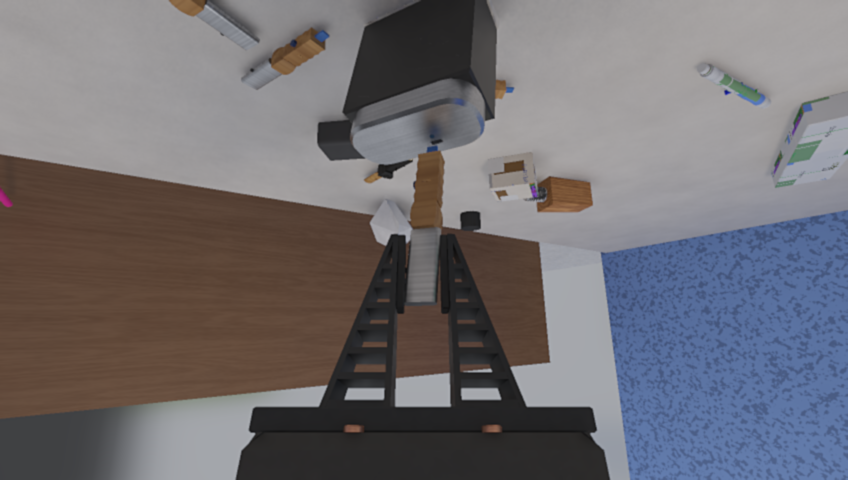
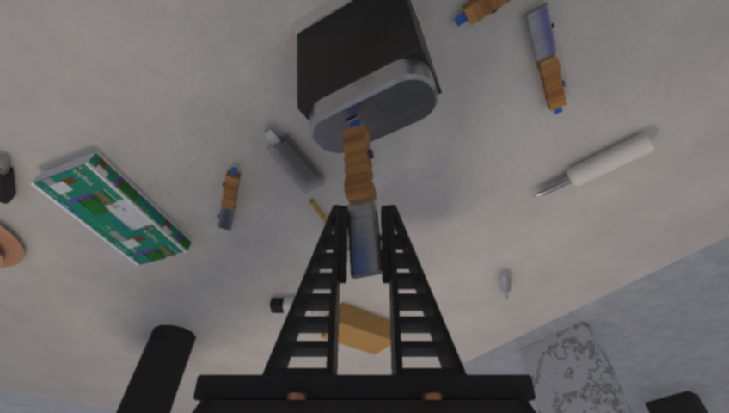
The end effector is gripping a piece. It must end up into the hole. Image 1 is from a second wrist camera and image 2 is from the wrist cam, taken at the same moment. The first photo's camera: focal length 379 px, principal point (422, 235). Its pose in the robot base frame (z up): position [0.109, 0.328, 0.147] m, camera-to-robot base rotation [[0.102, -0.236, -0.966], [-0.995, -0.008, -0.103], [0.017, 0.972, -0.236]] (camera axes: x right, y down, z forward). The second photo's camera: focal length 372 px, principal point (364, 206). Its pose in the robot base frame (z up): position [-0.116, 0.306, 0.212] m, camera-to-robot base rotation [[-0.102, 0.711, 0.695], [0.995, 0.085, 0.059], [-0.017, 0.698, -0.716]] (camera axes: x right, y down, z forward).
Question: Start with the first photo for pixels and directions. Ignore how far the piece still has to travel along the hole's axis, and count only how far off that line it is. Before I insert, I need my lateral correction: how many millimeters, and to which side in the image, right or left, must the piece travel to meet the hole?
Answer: 1.4 mm, right
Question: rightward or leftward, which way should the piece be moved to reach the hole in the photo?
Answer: rightward
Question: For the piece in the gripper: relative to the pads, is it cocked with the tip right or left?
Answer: Right
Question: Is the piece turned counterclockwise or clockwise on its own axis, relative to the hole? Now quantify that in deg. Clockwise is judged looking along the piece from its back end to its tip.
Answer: Unclear from this view: somewhere between 17° clockwise and 13° counterclockwise. I'd look again from closer, or from another side.
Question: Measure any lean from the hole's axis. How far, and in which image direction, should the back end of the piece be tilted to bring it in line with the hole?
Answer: 2° to the left
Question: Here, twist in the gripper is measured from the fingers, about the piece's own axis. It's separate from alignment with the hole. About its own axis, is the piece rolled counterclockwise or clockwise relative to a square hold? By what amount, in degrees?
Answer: Hard to tell from this view: probably between 12° counterclockwise and 42° counterclockwise. I'd look again from closer, or from another side.
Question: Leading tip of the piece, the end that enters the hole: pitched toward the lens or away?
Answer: Away
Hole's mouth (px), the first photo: (436, 142)
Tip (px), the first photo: (432, 147)
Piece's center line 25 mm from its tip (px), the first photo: (428, 196)
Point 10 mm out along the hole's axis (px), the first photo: (434, 161)
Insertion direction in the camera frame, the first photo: [0.10, -0.89, 0.44]
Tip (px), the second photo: (355, 121)
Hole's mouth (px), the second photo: (351, 118)
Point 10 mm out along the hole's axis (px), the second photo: (353, 135)
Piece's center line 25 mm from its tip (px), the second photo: (358, 170)
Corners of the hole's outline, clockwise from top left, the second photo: (344, 119), (355, 114), (357, 117), (347, 122)
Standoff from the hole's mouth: 2.5 mm
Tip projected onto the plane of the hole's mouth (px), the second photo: (354, 117)
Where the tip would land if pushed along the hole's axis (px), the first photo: (433, 142)
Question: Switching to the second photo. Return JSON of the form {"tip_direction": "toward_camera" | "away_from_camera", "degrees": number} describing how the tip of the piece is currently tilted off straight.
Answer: {"tip_direction": "toward_camera", "degrees": 3}
